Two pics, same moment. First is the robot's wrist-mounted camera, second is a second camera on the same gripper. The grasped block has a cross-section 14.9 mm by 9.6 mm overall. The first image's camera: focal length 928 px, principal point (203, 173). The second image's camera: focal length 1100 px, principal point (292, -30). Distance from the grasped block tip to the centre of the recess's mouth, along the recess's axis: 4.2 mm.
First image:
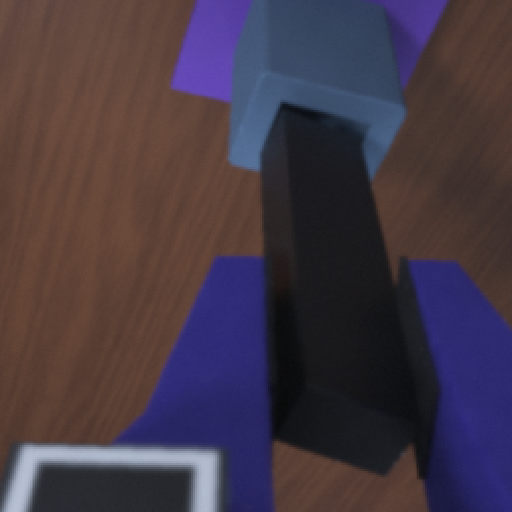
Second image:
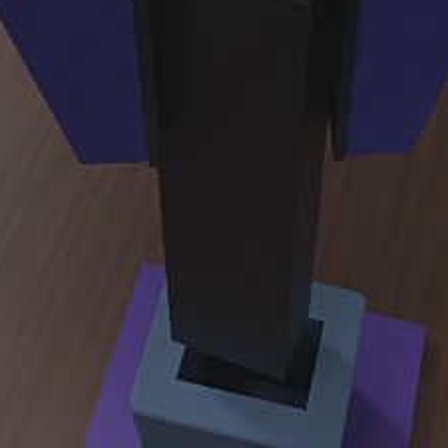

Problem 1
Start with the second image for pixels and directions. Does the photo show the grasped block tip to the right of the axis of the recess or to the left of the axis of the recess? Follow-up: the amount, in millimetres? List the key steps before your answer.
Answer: Leading end at (241, 327), recess at (251, 349)
Gap along the axis ≈ 4.2 mm
Pushed straight in, it lands at (241, 338)
Its miss has a component of 10.0 px to the left
Scale that way ≈ 7.76 px/mm
Offset = 10.0 / 7.76 = 1.3 mm
So: 1.3 mm left

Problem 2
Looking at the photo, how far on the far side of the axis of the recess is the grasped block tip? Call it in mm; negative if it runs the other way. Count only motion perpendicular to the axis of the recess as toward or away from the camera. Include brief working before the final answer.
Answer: The second image: leading end at (241, 327), recess at (251, 349)
The first image: leading end at (310, 145), recess at (315, 138)
Let g be the gap along the axis, d the offset away from the second image's camera, and s the offset to the right in the second image
s ≈ -1.3 mm
In the second image it looks 2.7 mm out along the axis: 0.31 g + 0.95 d + 0.01 s = 2.7
In the first image it looks 1.3 mm out along the axis: 0.61 g - 0.78 d + 0.12 s = 1.3
Solving: g = 4.3 mm, d = 1.5 mm
So: 1.5

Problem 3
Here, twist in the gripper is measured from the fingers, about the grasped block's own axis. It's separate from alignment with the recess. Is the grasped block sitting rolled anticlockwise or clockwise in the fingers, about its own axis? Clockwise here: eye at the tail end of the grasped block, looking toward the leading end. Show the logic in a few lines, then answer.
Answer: Across its leading end, its midline runs from (186, 308) to (297, 346)
Square in the fingers, that would run from (181, 329) to (300, 324)
So it's rolled about 23° clockwise
So: Clockwise

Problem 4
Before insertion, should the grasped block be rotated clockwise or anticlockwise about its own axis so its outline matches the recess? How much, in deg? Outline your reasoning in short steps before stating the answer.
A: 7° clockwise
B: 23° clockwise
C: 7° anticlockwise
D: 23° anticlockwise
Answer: Across its leading end, its midline runs from (186, 308) to (297, 346)
Matched to the recess, that would run from (184, 314) to (298, 339)
So it's rolled about 7° clockwise
So: C

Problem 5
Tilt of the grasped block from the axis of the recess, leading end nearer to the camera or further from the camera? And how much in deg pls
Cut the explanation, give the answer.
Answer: 9° nearer

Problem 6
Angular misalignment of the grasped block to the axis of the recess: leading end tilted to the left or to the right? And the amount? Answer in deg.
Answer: 1° left
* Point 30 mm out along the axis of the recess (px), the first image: (324, 256)
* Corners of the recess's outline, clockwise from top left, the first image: (280, 101), (372, 124), (348, 172), (260, 151)
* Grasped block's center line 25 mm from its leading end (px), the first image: (320, 227)
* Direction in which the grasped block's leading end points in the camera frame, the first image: [0.03, -0.52, 0.85]
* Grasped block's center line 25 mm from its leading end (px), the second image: (242, 216)
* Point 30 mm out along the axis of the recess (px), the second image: (251, 257)
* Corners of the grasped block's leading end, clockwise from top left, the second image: (201, 276), (309, 313), (284, 381), (171, 341)
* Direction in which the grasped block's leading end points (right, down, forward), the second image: [-0.04, 0.72, 0.70]
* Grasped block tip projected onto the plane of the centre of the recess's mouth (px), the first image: (309, 131)

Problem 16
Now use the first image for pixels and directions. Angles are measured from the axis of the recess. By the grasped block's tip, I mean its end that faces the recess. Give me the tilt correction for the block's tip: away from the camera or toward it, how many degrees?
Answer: Toward the camera, 8°
